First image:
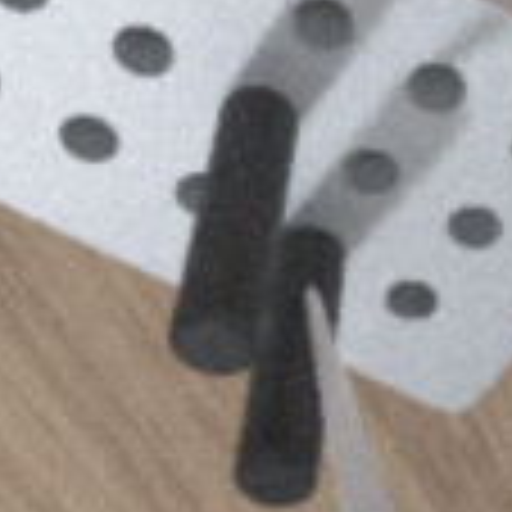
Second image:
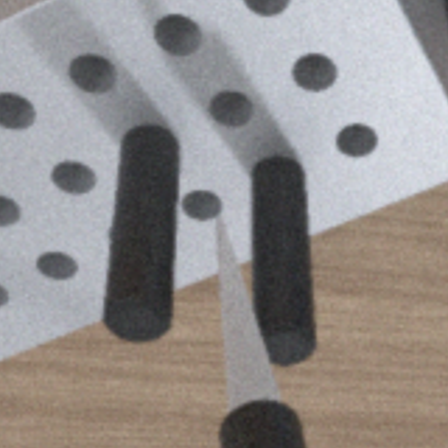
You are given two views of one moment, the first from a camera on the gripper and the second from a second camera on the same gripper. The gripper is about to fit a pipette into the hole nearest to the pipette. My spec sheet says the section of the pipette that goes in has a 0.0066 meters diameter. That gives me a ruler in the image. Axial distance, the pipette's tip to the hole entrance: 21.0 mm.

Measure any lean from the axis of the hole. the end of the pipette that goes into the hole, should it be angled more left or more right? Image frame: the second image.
right
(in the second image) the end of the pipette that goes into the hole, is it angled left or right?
left
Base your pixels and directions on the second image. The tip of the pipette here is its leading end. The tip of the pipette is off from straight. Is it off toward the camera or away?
away
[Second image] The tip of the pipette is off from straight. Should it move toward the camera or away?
toward
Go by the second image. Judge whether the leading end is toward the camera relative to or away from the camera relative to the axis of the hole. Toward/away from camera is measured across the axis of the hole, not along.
away
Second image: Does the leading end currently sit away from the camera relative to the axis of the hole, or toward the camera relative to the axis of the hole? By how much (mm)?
4.8 mm away
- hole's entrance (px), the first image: (370, 172)
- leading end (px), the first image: (311, 292)
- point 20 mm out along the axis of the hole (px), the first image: (356, 284)
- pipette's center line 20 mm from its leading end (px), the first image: (342, 417)
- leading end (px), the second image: (219, 221)
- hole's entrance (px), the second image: (231, 109)
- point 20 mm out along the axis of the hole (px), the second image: (231, 192)
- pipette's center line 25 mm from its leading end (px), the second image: (237, 313)
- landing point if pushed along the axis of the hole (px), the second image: (220, 133)
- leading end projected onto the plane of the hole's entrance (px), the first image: (328, 174)
